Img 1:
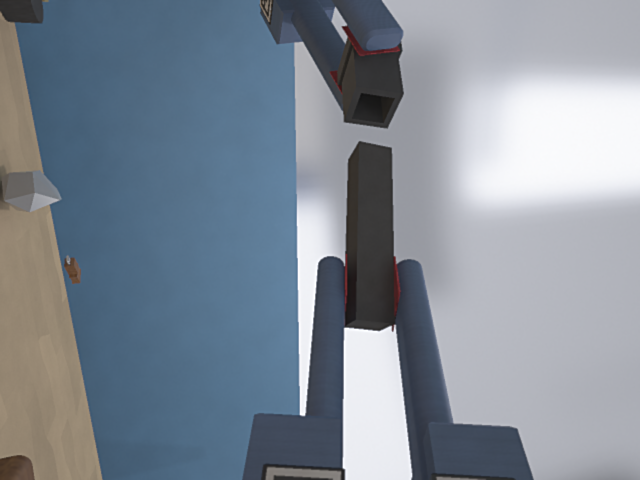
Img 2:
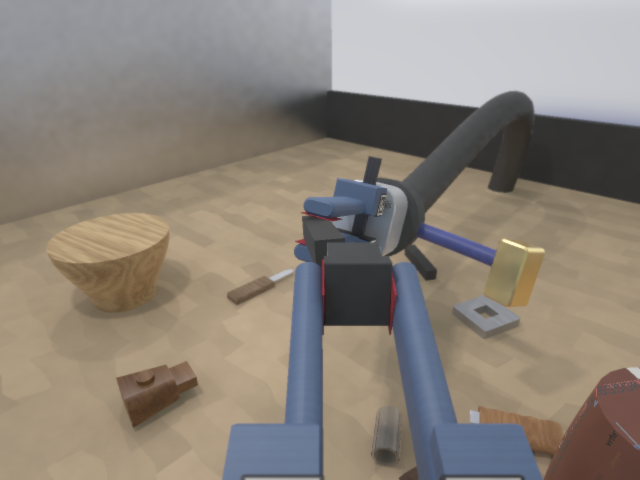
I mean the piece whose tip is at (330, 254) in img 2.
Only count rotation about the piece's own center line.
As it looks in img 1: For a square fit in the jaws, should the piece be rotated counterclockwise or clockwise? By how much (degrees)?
16 deg counterclockwise
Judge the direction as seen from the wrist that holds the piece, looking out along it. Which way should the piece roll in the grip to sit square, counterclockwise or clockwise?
Counterclockwise
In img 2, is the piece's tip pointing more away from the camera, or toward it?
Toward
